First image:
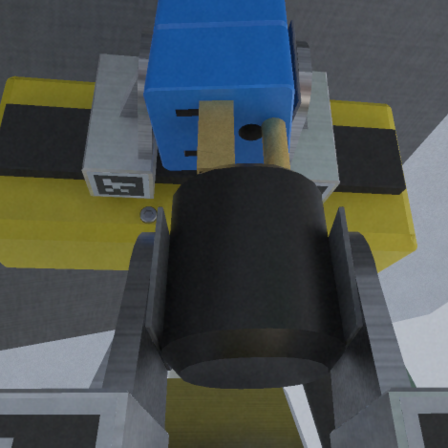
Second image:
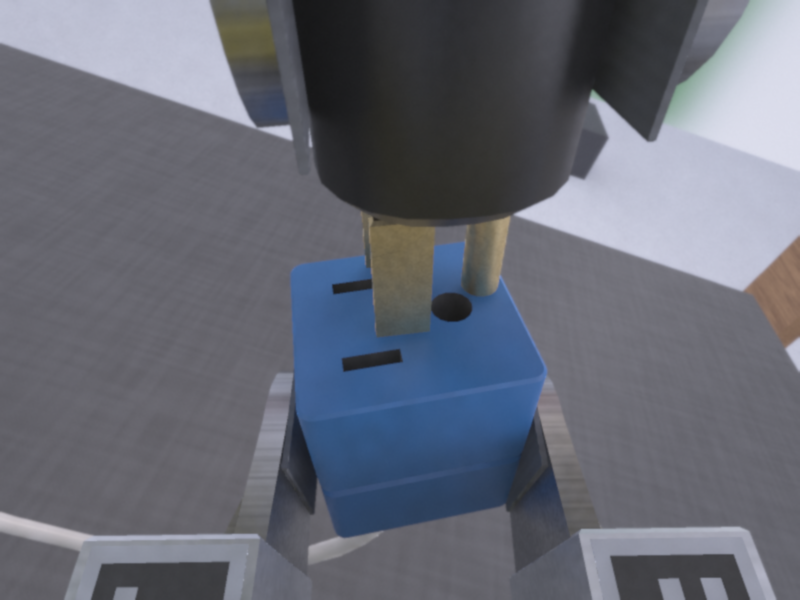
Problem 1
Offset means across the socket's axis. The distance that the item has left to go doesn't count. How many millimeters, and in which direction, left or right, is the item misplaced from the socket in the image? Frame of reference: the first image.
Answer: 4.2 mm, right
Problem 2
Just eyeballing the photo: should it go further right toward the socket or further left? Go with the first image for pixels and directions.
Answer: It should go further left.
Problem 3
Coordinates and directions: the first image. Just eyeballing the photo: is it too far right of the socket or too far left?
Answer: It's too far right.
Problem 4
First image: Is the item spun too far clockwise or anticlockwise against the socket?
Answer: clockwise
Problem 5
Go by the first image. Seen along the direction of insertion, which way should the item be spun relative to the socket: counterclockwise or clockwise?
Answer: It should be spun counterclockwise.
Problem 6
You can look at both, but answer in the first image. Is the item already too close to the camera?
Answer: Yes
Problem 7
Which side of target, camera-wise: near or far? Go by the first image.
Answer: Near.
